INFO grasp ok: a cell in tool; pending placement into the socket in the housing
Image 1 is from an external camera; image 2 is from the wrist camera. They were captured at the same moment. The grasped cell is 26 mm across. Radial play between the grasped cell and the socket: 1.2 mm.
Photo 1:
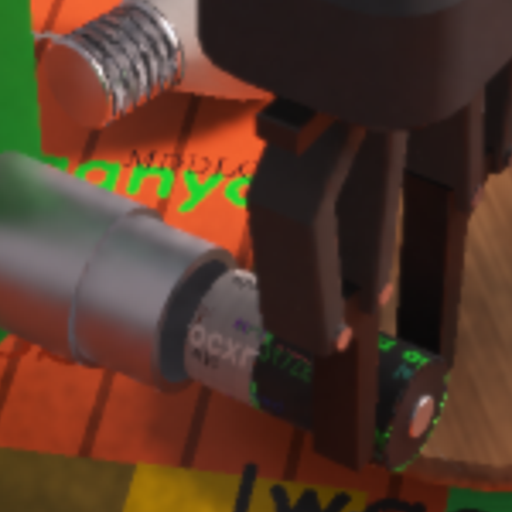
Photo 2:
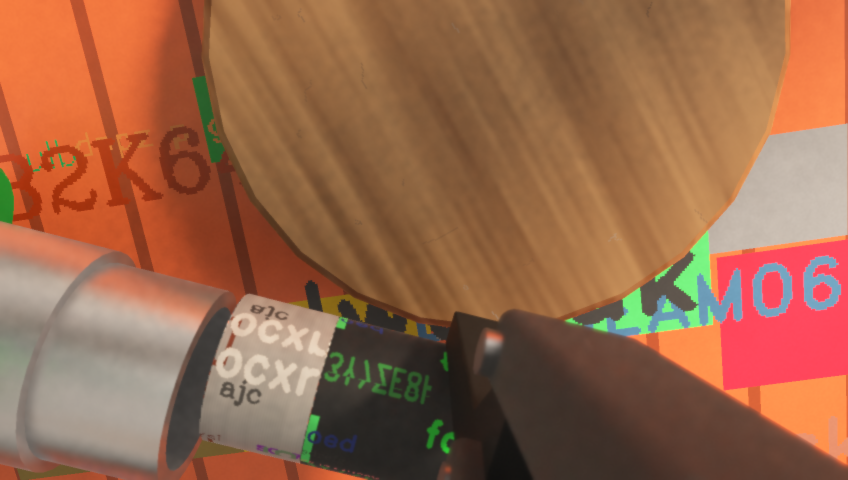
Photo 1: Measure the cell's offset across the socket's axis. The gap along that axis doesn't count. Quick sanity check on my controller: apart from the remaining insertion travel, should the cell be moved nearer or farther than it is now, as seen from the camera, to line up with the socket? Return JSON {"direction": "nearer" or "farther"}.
{"direction": "nearer"}

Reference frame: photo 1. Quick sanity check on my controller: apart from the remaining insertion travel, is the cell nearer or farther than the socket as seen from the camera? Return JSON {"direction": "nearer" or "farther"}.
{"direction": "farther"}

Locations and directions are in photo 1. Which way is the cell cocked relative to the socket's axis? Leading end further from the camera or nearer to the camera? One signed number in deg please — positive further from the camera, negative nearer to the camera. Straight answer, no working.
0

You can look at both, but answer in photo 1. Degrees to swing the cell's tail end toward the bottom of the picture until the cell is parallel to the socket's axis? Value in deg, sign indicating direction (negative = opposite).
-1

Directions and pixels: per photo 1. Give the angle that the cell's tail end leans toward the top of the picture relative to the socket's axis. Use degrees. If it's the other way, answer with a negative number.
-1

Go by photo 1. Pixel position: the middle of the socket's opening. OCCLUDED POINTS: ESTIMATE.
(195, 321)

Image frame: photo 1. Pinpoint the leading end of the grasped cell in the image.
(216, 324)

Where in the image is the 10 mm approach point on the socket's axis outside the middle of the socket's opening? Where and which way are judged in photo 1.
(234, 338)

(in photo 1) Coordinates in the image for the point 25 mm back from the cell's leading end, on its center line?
(314, 368)

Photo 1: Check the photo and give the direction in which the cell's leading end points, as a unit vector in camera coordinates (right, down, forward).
[-0.78, -0.33, 0.53]

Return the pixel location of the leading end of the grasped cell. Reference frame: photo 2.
(226, 364)

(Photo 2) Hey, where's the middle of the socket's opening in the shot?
(201, 386)

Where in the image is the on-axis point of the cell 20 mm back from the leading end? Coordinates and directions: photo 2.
(337, 392)

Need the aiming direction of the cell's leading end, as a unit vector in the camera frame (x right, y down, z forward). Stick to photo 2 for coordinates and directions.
[-0.97, -0.25, -0.05]

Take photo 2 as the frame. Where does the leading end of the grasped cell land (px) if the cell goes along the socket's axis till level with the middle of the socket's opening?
(210, 360)

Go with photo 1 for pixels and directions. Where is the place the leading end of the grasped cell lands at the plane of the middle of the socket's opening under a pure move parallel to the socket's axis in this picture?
(205, 319)
